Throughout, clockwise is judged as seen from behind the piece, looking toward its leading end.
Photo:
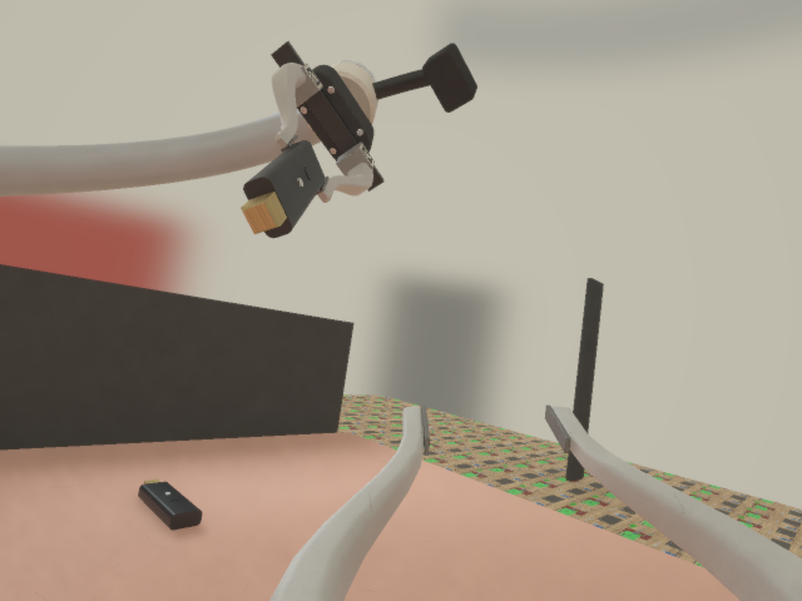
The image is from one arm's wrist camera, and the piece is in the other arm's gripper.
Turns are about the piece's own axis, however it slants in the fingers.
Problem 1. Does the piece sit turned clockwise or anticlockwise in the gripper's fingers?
anticlockwise
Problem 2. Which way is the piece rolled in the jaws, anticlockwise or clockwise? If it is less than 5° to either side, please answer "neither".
anticlockwise
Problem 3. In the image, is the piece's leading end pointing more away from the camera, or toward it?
toward
